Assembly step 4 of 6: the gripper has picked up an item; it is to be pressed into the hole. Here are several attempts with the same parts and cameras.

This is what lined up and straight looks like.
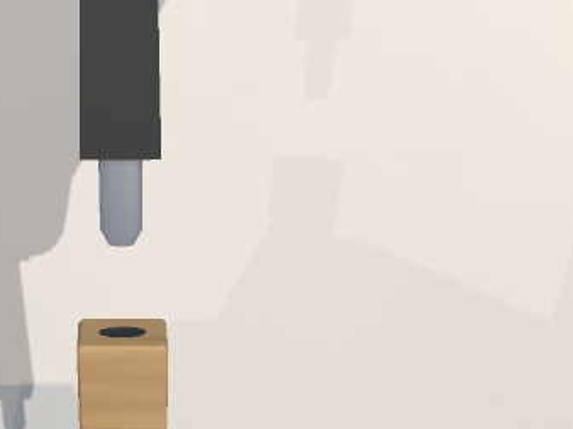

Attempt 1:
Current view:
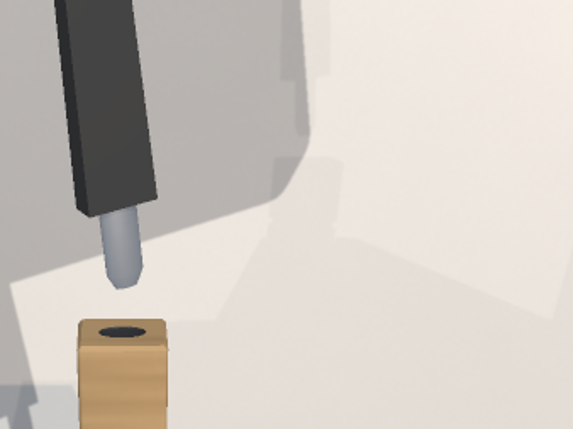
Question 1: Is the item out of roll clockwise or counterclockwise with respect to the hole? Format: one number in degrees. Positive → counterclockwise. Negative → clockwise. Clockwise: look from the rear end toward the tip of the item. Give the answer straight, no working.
26
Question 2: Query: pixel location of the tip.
(126, 285)
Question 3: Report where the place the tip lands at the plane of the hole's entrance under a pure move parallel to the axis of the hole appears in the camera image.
(126, 314)

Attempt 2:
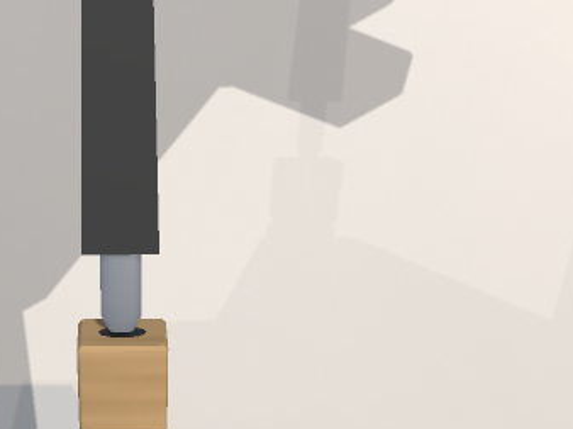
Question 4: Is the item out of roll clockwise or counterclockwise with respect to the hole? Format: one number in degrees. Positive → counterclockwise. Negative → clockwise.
0
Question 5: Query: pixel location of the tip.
(121, 330)
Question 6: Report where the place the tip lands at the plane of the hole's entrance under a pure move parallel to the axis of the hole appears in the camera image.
(121, 331)

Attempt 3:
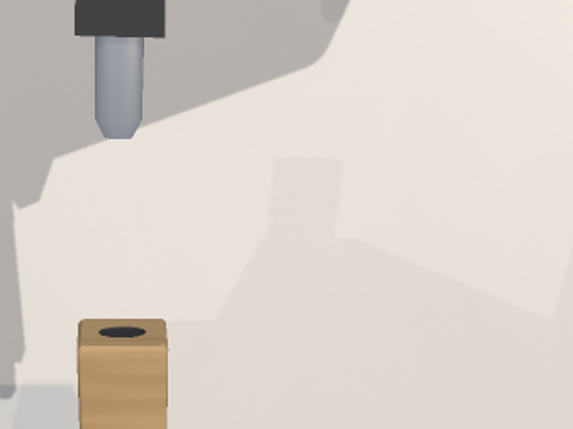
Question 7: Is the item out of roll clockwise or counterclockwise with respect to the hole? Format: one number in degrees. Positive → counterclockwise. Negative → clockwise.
0
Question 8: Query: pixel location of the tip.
(118, 137)
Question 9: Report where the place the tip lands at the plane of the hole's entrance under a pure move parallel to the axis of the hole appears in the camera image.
(120, 350)

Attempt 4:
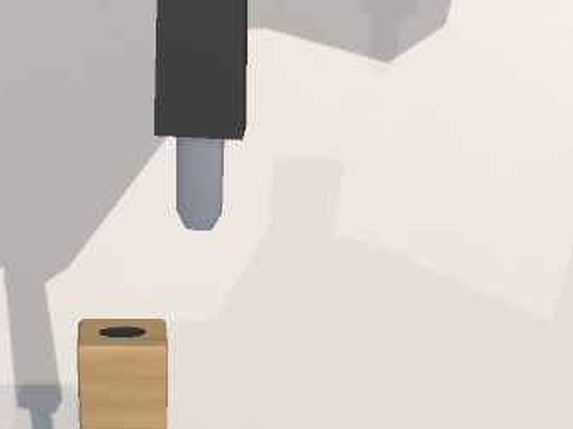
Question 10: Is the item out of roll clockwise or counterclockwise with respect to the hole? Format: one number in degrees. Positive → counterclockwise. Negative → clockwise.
-12
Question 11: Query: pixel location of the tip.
(198, 228)
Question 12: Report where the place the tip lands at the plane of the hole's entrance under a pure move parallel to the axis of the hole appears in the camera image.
(194, 364)

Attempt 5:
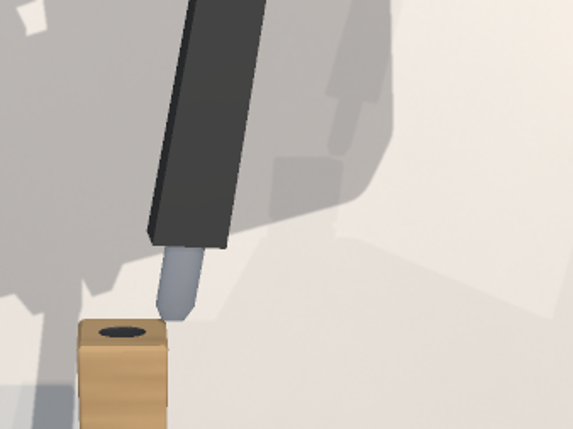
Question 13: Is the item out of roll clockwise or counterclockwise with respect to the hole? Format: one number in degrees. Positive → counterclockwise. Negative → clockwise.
9
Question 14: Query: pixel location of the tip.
(172, 319)
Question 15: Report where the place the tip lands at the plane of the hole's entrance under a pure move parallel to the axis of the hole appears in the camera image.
(172, 321)

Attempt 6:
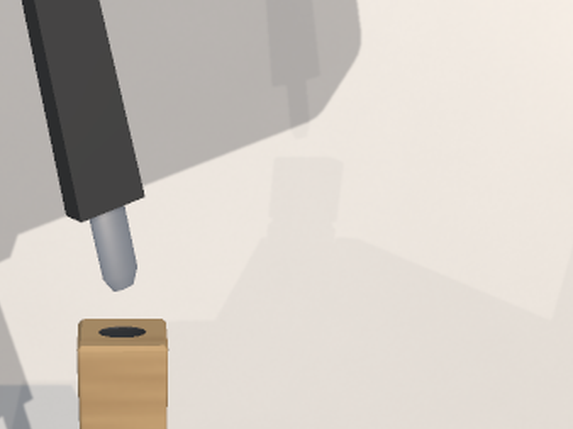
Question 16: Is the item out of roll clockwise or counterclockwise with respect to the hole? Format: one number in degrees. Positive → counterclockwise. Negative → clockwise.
31
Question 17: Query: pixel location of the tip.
(123, 287)
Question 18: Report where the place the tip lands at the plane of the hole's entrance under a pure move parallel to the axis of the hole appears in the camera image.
(123, 311)

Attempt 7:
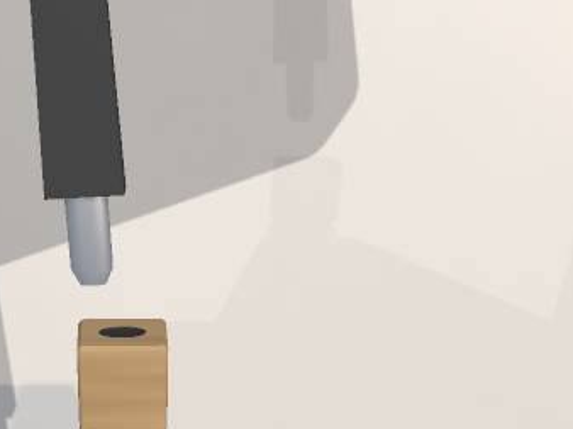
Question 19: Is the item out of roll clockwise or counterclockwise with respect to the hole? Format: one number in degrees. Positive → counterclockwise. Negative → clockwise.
-2
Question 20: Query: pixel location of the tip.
(93, 284)
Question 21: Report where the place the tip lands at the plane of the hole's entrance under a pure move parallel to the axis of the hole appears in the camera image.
(94, 340)
